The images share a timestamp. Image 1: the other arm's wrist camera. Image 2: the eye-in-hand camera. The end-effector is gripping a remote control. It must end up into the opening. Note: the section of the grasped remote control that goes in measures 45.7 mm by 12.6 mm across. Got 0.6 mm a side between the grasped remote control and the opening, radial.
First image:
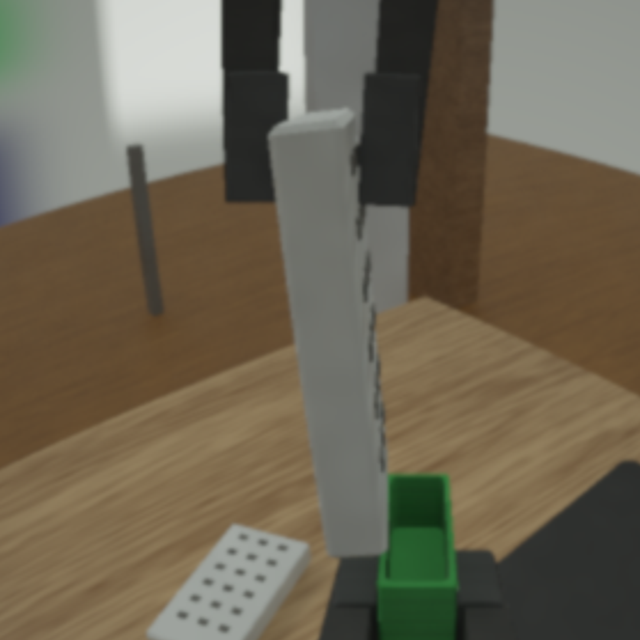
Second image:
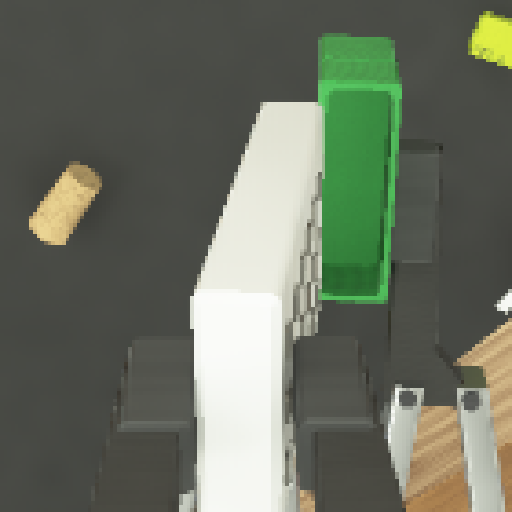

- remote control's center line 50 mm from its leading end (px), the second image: (265,319)
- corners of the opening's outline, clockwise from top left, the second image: (327,88), (394,91), (380,297), (317,294)
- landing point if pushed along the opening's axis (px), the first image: (361,523)
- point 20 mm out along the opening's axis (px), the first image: (417,445)
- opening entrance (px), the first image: (417,522)
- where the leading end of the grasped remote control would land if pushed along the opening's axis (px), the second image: (292,195)
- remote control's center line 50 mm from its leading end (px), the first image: (335,292)
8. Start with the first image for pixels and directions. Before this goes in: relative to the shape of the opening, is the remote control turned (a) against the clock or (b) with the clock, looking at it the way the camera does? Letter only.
a
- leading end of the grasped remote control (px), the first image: (360,503)
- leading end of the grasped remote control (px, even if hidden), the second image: (292,205)
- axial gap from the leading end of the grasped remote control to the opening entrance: 5 mm
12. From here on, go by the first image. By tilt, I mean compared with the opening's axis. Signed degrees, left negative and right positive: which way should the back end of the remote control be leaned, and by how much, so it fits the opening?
+4.0°
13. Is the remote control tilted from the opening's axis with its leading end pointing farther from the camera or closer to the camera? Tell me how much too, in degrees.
farther, 0.7°
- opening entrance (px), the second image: (355,196)
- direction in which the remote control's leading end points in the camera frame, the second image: [0.12, -0.48, 0.87]
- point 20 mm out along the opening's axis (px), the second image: (357,234)
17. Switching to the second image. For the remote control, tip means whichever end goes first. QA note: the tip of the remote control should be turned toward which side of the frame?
Left
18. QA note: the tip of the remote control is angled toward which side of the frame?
Right
